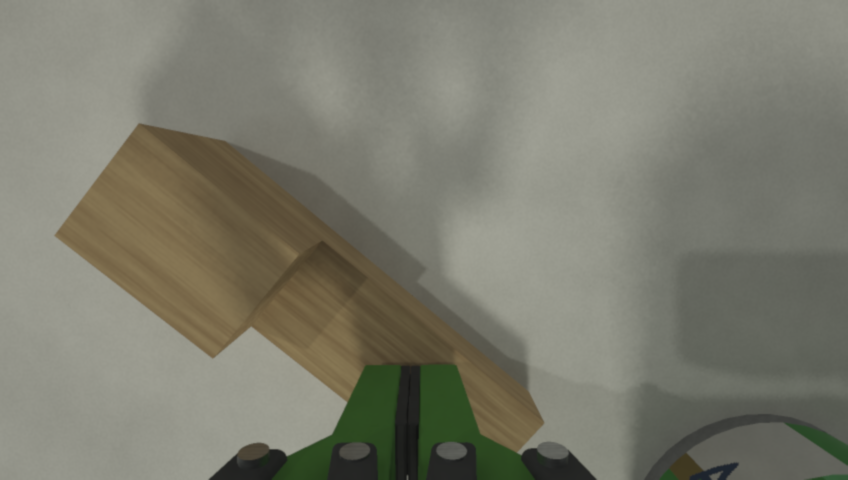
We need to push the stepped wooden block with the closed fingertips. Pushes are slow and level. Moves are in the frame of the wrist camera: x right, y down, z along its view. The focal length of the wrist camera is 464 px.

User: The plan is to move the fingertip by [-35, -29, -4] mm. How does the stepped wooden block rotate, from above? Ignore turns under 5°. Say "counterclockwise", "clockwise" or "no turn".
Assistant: no turn

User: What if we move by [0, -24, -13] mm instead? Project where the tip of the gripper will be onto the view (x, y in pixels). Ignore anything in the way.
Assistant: [409, 298]

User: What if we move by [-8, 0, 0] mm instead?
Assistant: [379, 391]

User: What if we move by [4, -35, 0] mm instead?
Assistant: [429, 244]
